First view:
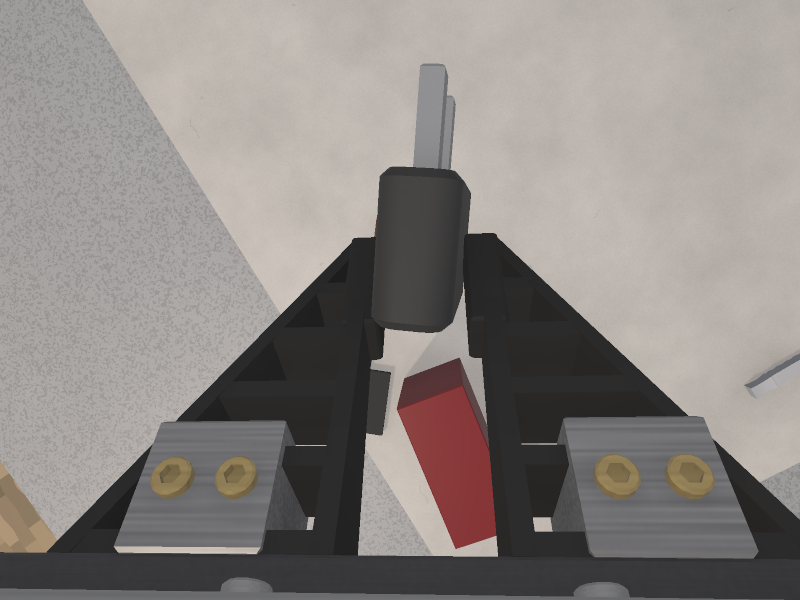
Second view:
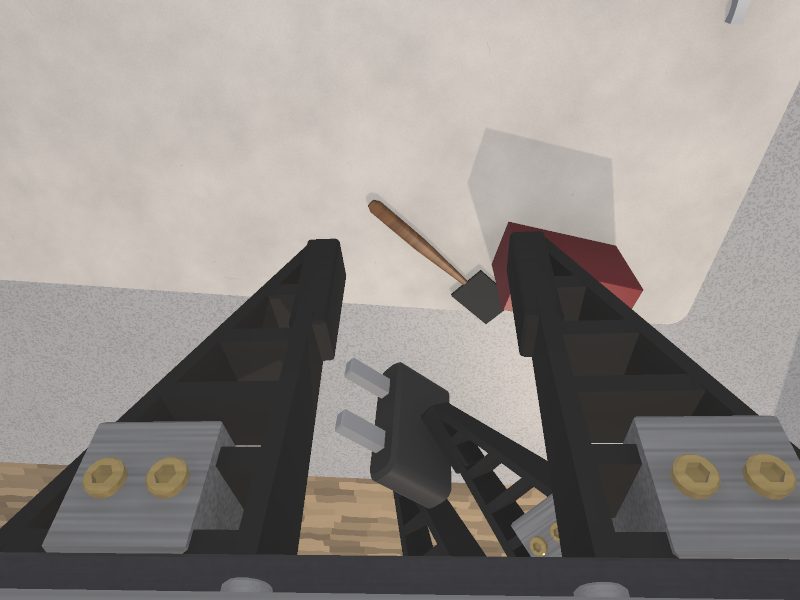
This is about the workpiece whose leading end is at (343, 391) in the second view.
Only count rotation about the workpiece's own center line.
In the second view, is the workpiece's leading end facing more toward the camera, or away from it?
Toward

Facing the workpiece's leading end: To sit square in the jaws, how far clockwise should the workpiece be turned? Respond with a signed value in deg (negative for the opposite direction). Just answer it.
-5

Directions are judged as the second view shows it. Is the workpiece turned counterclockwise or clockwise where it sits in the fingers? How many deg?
5 degrees clockwise

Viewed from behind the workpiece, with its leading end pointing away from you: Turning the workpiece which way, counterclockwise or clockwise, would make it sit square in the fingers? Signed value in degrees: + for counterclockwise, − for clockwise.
-5
